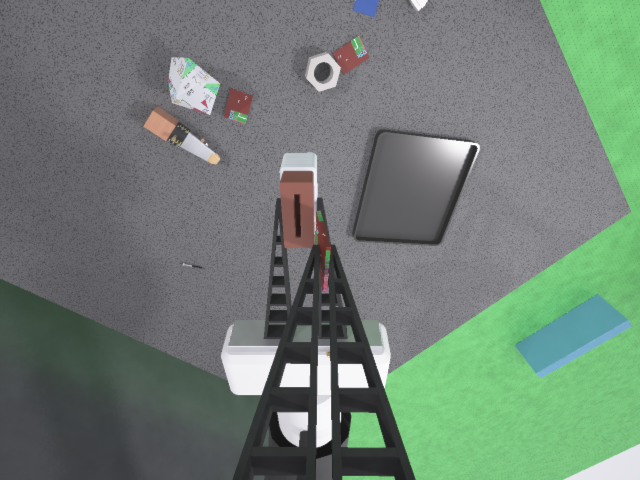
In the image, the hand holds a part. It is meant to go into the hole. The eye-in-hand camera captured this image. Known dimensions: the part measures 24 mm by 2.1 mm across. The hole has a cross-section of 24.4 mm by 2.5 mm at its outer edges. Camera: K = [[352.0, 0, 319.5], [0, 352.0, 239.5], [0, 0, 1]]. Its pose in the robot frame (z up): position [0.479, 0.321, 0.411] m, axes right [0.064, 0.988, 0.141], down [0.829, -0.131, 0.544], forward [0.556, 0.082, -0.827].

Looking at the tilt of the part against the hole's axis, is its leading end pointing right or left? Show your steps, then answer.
Leading end at (317, 231)
30 mm back along its center line: (325, 267)
If it were straight, that would be at (316, 268)
The difference has a component of 9.5 px right
At about 2.3 px/mm, that's 9.5 / 2.3 = 4.1 mm
Its tail end leans asin(4.1 / 30) = 8° that way, so its leading end points left
Answer: left
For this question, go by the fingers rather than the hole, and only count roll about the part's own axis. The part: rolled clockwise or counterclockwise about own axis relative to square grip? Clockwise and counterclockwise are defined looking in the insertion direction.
clockwise
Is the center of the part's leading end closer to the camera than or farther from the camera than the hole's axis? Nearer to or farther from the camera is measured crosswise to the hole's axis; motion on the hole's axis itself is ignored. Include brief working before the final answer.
Leading end at (317, 231), hole at (297, 217)
Gap along the axis ≈ 0.5 mm
Pushed straight in, it lands at (317, 231)
Its miss has a component of 12.4 px farther from the camera
Scale that way ≈ 1.71 px/mm
Offset = 12.4 / 1.71 = 7.3 mm
Answer: farther
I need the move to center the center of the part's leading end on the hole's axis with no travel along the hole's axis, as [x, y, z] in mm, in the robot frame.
[-8.6, -9.0, -1.3]
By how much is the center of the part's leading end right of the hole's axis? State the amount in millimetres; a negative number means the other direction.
10.2
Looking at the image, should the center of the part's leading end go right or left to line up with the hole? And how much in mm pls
10.2 mm left
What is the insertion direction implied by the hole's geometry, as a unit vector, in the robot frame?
[0.00, 0.15, -0.99]
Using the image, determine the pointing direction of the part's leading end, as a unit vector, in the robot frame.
[0.00, 0.01, -1.00]
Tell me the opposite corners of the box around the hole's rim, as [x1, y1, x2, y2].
[294, 195, 301, 237]
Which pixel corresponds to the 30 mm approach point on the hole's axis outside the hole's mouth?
(293, 252)
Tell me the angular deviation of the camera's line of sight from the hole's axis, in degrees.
30
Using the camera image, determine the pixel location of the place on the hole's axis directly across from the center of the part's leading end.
(297, 217)
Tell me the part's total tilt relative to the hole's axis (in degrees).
8
